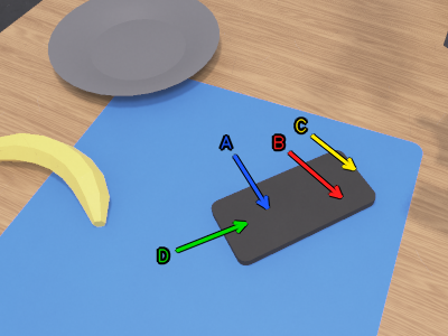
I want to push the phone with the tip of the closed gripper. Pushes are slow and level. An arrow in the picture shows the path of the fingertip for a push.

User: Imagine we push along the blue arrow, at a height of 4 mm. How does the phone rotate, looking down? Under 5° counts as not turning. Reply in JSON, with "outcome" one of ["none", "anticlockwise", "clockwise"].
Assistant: {"outcome": "anticlockwise"}
